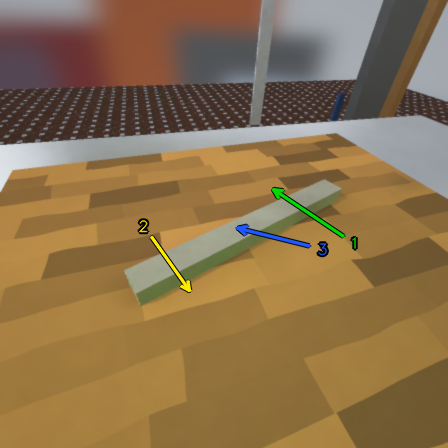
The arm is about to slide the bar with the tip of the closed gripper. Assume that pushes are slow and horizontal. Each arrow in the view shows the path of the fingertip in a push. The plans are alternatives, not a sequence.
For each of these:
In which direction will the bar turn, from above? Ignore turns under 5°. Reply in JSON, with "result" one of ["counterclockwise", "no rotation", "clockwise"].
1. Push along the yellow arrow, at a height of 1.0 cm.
{"result": "counterclockwise"}
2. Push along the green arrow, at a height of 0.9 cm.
{"result": "counterclockwise"}
